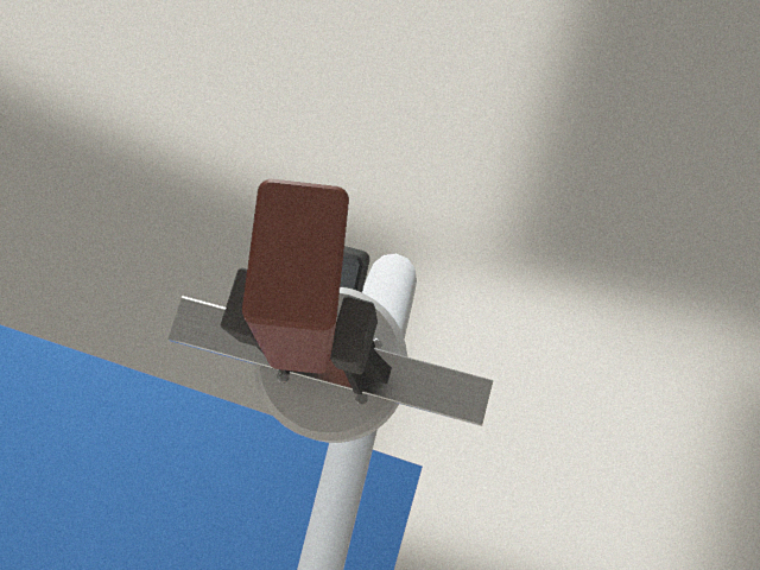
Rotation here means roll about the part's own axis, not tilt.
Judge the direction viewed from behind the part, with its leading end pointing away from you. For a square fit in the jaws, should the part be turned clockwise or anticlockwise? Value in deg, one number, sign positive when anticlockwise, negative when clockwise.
+10
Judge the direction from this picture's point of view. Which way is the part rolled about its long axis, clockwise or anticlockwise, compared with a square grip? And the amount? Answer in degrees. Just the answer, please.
10 deg anticlockwise
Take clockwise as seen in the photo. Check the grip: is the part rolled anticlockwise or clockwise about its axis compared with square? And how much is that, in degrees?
10 deg anticlockwise
